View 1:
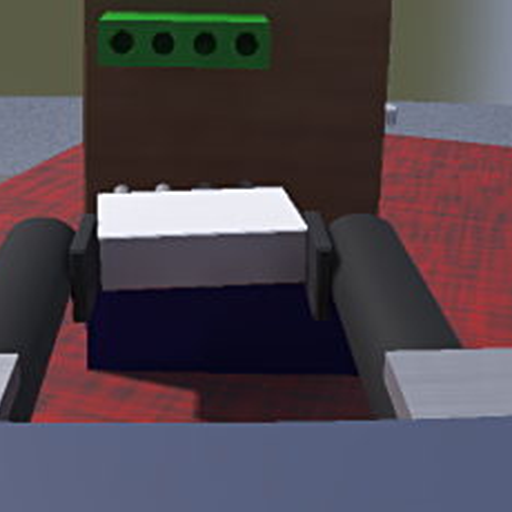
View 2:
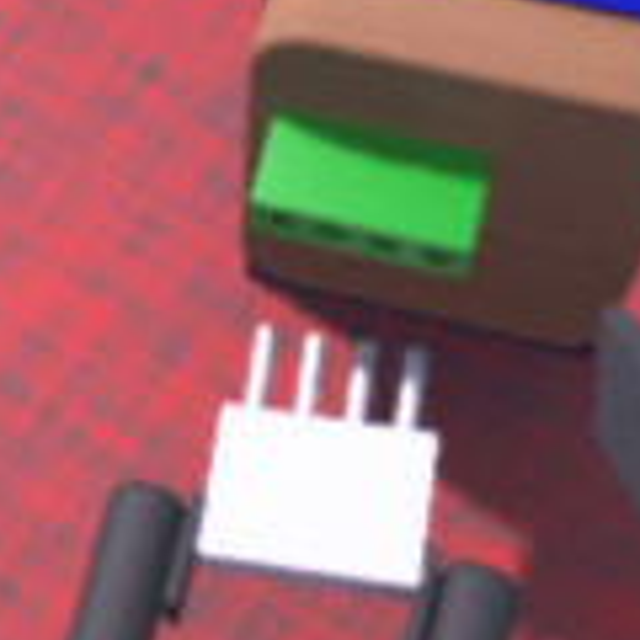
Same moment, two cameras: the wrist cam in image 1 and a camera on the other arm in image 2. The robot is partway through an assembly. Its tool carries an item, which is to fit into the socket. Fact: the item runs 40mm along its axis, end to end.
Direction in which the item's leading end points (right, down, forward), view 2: [0.18, -0.90, 0.39]
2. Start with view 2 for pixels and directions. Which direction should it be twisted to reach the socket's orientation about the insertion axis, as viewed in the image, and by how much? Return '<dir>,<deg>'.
clockwise,2
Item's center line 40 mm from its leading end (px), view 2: (306, 577)
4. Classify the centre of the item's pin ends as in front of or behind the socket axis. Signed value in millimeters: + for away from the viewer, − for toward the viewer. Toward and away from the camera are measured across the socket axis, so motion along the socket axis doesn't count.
+28
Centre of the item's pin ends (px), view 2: (341, 342)
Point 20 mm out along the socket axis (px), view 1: (182, 58)
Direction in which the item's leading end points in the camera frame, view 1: [-0.05, -0.32, 0.95]
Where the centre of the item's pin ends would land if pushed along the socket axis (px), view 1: (184, 186)
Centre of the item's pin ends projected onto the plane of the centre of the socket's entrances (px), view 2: (346, 322)
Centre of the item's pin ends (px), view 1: (183, 191)
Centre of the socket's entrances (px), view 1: (183, 44)
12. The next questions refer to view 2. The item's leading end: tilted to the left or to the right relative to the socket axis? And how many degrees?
Left, 6 degrees
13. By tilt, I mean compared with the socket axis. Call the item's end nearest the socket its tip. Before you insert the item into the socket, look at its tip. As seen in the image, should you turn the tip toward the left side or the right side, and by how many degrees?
The right side, 6 degrees
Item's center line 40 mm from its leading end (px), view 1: (204, 260)
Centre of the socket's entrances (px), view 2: (357, 240)
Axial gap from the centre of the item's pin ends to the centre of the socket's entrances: 4 mm
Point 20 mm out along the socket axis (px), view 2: (326, 359)
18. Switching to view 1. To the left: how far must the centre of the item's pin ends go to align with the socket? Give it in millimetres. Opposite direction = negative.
0
